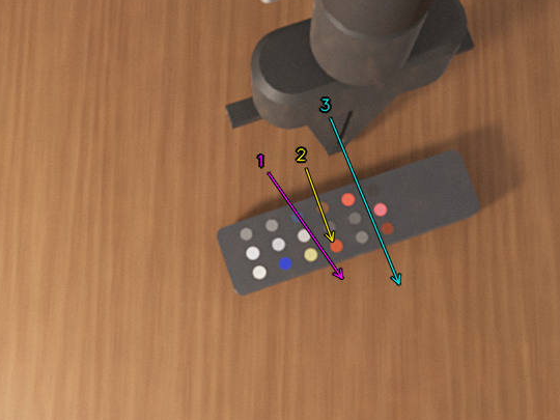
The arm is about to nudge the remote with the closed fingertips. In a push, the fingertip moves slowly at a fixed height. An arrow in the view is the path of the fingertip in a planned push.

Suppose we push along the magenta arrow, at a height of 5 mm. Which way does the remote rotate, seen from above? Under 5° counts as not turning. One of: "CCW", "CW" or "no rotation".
CCW

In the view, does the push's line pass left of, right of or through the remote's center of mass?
Left of it

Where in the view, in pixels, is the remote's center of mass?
[347, 222]

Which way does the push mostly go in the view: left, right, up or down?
down
